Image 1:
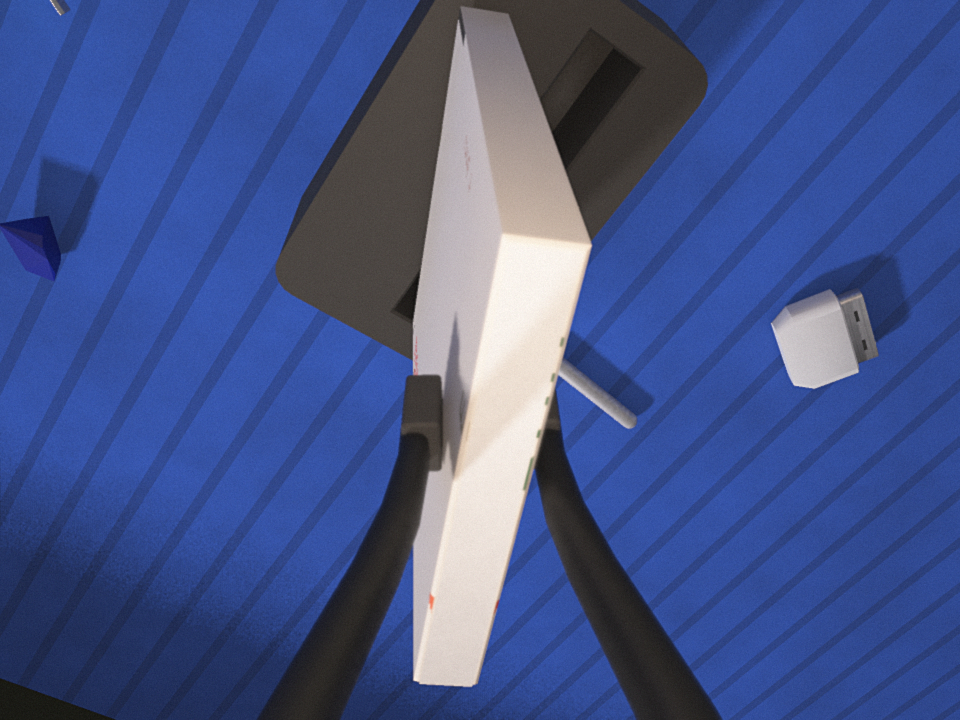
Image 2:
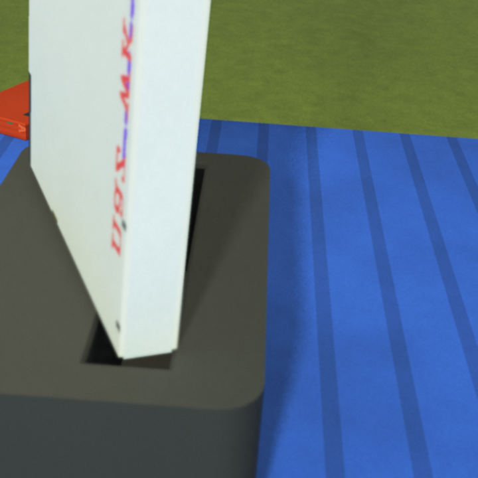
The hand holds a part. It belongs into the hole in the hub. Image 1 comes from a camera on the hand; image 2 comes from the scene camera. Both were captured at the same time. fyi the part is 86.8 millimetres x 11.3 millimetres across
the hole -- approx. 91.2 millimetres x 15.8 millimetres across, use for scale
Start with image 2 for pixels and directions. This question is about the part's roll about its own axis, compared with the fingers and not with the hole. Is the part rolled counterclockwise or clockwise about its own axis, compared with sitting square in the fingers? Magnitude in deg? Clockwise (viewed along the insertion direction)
clockwise, 11°
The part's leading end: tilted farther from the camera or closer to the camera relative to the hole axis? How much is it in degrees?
0°
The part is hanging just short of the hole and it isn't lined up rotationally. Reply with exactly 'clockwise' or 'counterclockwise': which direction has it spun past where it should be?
counterclockwise
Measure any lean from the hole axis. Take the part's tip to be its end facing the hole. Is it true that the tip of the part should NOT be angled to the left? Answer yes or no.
yes
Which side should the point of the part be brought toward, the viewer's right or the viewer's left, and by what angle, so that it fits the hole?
The viewer's right, 3°
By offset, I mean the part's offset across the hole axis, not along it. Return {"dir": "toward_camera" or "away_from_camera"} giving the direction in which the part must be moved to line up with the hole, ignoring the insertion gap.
{"dir": "away_from_camera"}
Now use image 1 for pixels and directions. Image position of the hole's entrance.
[508, 199]
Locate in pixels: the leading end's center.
[455, 182]
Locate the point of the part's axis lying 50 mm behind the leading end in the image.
[465, 274]
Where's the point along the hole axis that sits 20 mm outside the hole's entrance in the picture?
[512, 230]
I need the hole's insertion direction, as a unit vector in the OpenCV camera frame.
[-0.02, -0.53, 0.84]
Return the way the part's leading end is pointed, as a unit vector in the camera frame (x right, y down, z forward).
[-0.06, -0.56, 0.83]
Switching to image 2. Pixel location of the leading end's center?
[91, 242]
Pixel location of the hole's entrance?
[156, 245]
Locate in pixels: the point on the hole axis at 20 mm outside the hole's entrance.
[158, 165]
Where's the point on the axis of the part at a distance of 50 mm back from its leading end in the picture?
[99, 24]
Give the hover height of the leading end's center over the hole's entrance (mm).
1.3 mm
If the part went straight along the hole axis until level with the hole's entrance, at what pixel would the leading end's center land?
[91, 247]
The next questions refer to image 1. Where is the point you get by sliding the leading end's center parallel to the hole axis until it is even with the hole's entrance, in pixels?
[456, 180]
